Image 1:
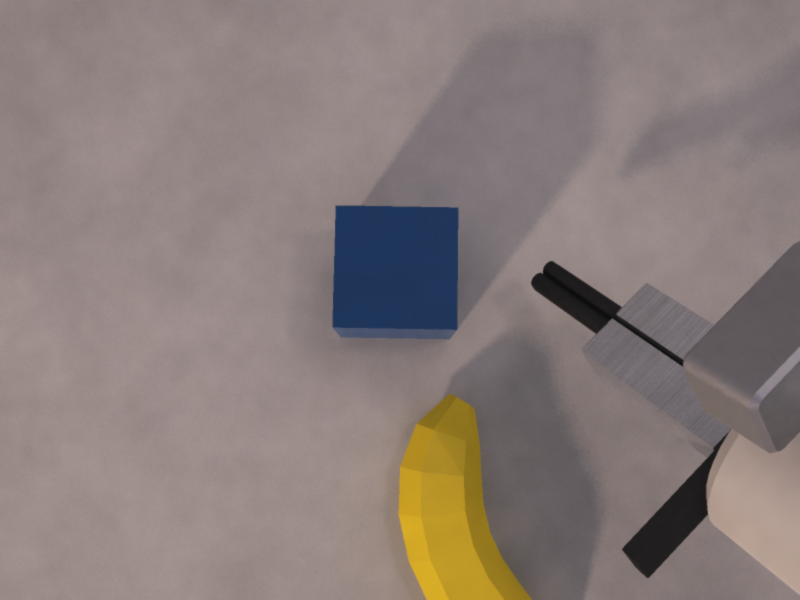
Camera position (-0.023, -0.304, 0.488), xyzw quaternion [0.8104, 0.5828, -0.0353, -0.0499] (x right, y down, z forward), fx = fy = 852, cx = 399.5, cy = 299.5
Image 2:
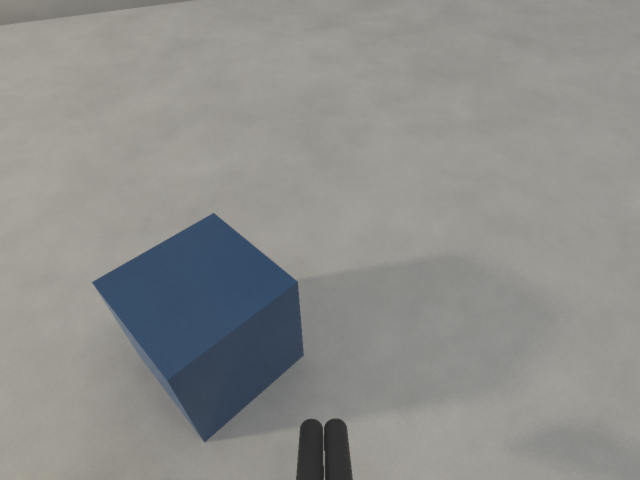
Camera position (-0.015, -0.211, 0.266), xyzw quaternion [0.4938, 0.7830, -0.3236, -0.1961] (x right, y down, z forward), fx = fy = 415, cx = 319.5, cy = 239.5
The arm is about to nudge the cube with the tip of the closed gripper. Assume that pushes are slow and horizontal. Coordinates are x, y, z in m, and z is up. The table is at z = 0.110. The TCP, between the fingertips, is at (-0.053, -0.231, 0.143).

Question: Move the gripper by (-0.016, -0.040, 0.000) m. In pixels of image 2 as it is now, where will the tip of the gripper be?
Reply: (237, 336)

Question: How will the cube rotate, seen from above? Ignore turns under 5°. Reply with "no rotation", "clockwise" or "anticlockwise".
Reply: no rotation
